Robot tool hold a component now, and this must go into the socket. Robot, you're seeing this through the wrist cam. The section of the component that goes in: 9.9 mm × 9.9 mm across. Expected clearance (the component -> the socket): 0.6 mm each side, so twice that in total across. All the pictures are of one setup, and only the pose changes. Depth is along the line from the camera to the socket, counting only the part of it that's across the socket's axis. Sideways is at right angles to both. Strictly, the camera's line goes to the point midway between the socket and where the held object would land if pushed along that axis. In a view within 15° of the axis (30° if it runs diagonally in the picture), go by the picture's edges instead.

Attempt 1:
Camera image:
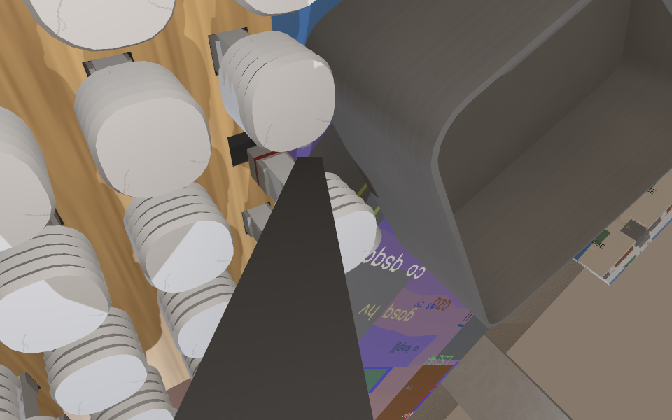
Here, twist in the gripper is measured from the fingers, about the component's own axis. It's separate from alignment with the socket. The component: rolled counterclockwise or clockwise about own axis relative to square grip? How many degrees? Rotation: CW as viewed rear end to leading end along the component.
0°
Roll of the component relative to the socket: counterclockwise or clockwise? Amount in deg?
0°
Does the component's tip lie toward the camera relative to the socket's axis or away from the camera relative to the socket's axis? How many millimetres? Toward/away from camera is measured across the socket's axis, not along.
1.1 mm away
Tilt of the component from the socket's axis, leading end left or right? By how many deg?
0°

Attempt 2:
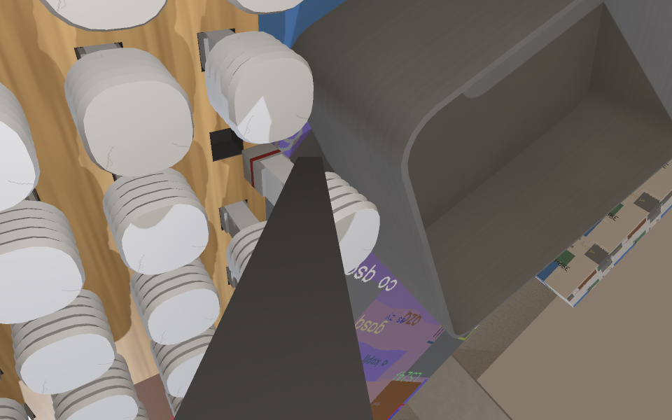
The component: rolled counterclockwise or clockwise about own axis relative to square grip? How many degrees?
4° clockwise
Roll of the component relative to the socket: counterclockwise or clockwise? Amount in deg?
1° counterclockwise
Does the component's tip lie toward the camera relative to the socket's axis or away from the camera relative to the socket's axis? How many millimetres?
1.1 mm toward
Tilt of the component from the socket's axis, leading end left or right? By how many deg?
4° left
